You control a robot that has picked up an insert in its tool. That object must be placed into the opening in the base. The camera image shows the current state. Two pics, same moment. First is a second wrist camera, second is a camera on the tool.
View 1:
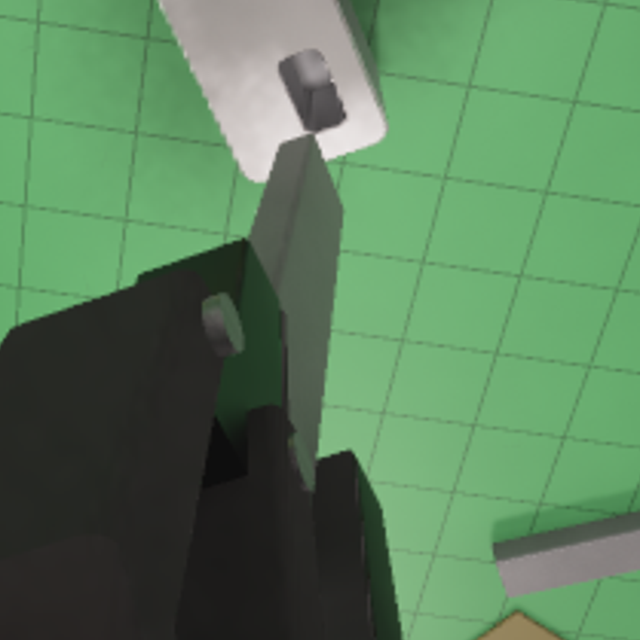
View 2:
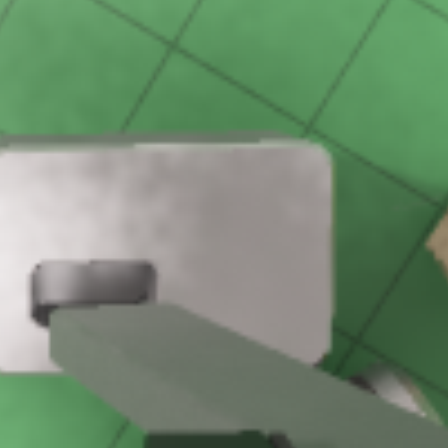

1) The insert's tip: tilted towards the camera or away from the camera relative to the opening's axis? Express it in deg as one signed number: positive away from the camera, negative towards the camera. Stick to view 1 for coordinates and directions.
11
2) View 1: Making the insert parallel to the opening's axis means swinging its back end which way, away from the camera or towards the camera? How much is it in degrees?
11 degrees away
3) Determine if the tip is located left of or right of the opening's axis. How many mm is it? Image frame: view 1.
1.1 mm left
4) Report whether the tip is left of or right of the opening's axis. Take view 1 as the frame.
left
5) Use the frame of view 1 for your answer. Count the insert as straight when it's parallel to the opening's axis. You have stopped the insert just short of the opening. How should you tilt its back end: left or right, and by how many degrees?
Right, 5°
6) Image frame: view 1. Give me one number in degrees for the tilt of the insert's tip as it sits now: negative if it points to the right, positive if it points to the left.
-5°
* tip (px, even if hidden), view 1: [311, 178]
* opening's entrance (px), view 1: [312, 92]
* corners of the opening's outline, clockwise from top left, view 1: [275, 63], [317, 47], [349, 122], [308, 136]
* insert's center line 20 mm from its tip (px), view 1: [302, 219]
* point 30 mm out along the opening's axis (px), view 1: [316, 162]
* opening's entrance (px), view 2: [95, 295]
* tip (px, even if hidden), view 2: [112, 332]
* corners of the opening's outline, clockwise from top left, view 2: [30, 264], [159, 262], [158, 325], [31, 328]
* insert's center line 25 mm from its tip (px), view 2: [177, 370]
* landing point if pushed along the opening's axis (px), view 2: [94, 288]
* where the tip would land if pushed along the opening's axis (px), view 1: [308, 94]
